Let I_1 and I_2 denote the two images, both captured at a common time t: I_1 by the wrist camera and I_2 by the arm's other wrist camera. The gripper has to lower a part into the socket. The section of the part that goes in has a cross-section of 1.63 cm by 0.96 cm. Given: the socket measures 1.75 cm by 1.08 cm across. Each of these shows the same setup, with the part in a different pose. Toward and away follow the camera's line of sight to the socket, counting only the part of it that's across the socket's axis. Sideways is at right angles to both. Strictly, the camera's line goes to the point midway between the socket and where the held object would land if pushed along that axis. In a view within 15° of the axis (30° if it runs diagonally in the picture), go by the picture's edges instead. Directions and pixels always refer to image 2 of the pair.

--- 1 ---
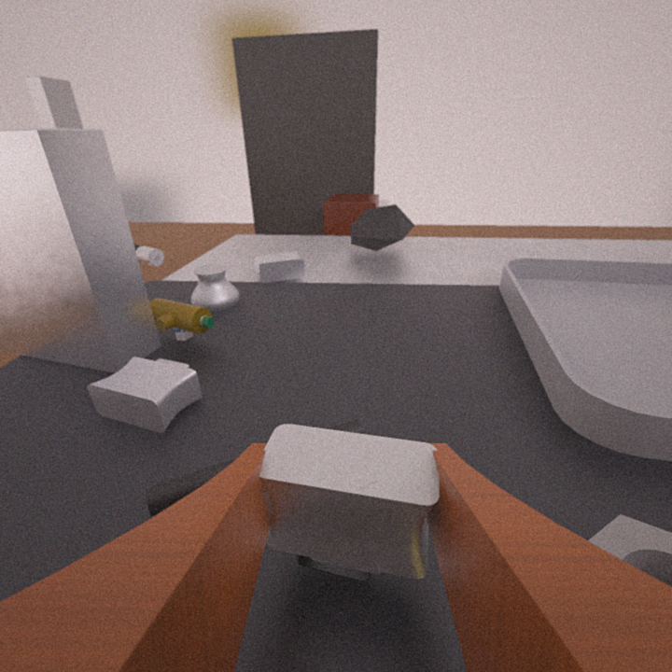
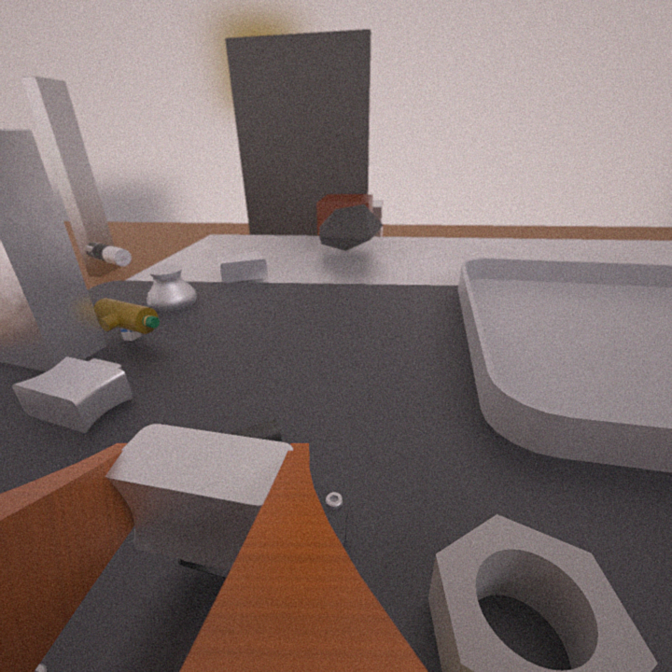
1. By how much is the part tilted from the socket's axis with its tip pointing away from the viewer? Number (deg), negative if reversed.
0.0
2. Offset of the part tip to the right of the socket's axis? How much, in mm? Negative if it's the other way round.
1
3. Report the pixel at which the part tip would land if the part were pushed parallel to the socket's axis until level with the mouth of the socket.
(228, 566)

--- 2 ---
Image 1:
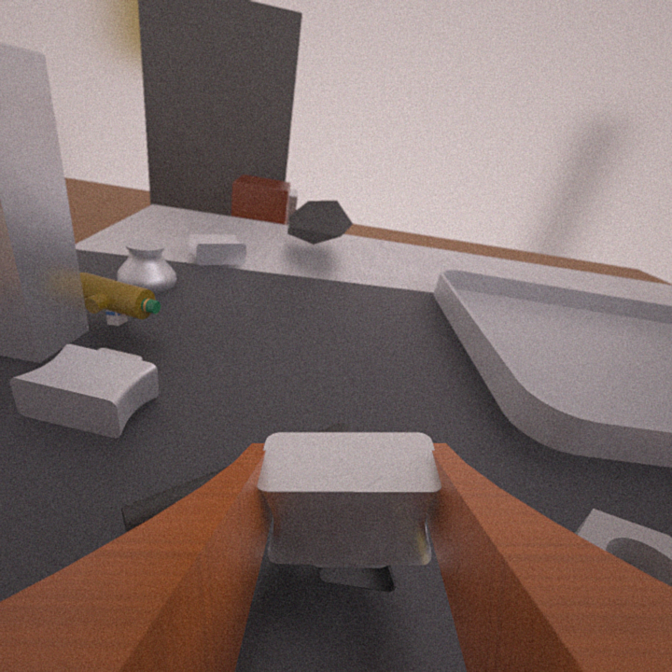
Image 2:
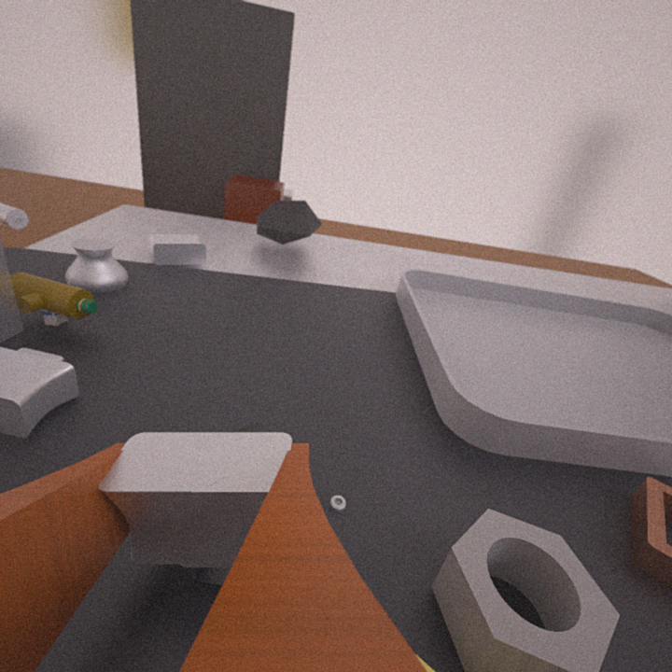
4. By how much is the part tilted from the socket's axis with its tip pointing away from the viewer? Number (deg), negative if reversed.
-2.6
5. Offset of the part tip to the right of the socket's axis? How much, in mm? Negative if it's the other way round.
-3
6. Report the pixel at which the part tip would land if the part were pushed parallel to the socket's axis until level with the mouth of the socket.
(222, 565)

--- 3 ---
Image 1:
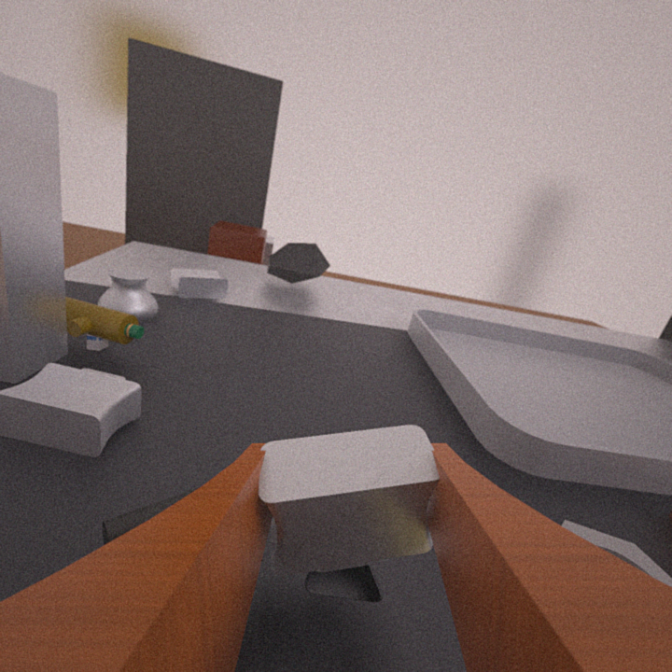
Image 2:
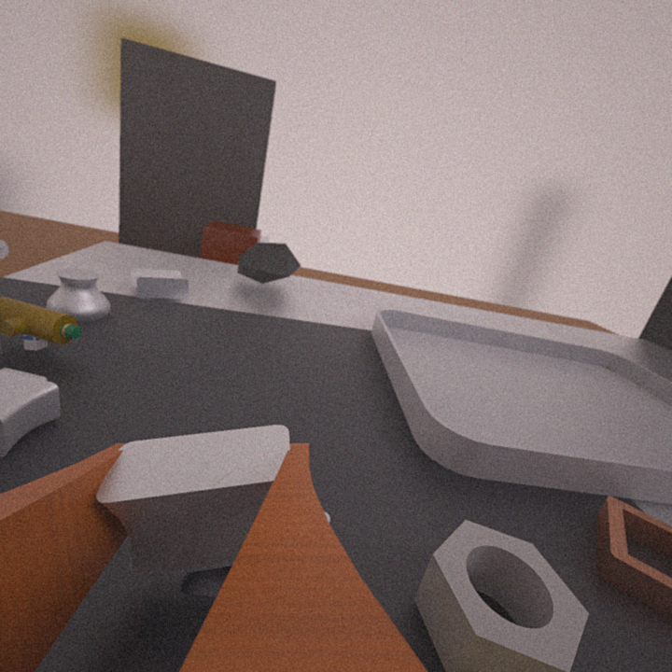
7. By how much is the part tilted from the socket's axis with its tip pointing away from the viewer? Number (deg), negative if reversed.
5.3
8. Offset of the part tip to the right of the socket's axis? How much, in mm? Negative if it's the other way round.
-1
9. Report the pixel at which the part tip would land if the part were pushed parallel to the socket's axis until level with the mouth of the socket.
(219, 578)

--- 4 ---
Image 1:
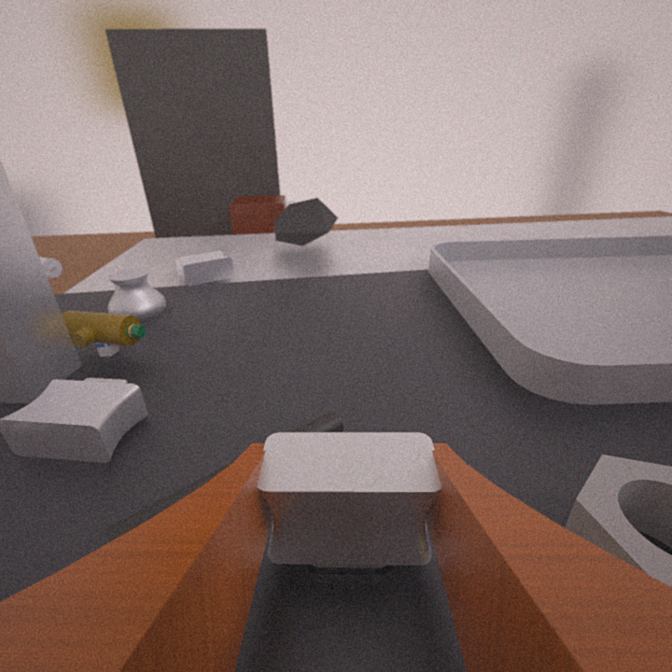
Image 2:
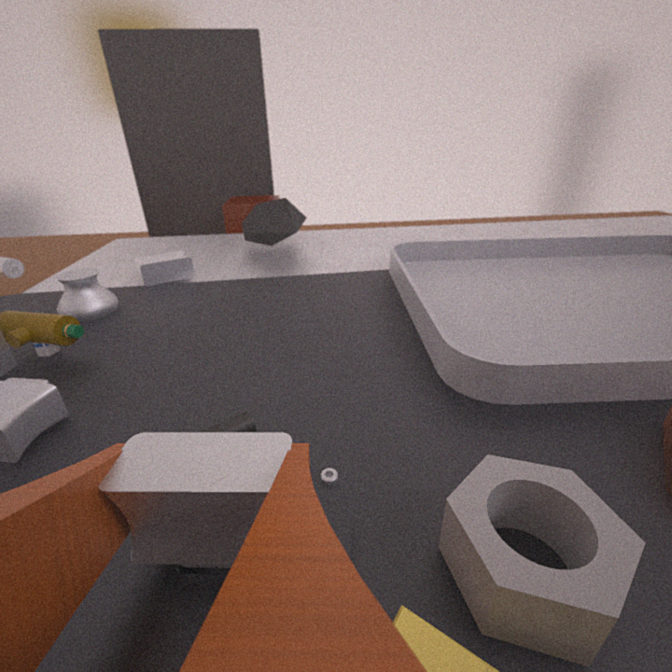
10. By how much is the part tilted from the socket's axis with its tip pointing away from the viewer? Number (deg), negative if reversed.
0.0
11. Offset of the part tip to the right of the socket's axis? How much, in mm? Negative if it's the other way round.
0
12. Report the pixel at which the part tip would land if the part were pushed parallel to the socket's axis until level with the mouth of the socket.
(223, 547)

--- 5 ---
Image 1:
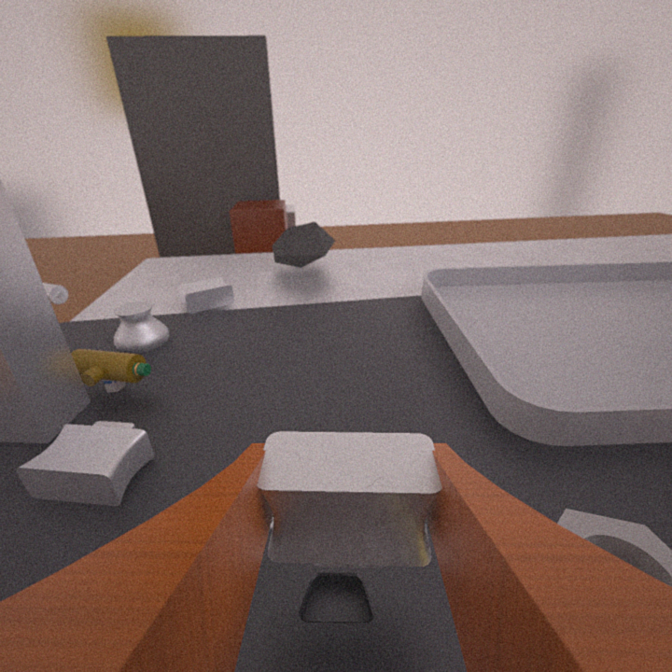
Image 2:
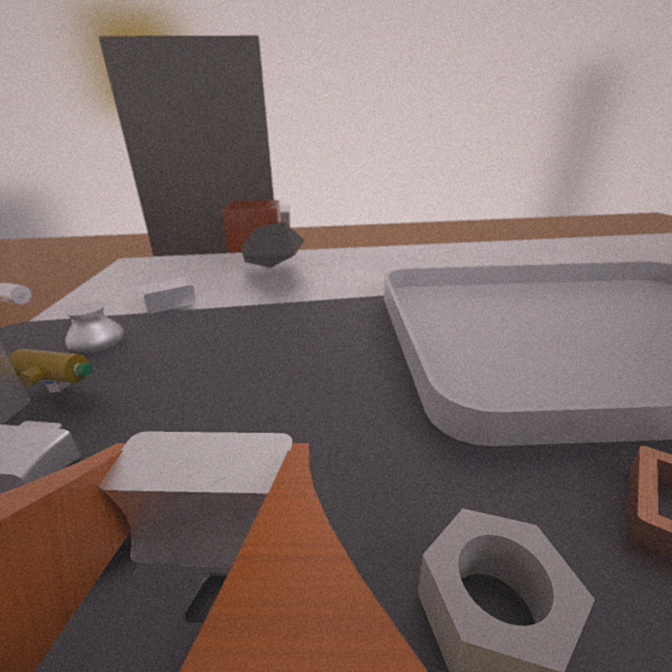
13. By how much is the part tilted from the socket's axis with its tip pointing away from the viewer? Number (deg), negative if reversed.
0.0
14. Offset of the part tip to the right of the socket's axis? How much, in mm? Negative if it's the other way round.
3
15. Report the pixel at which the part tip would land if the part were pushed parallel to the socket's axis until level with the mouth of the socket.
(236, 598)
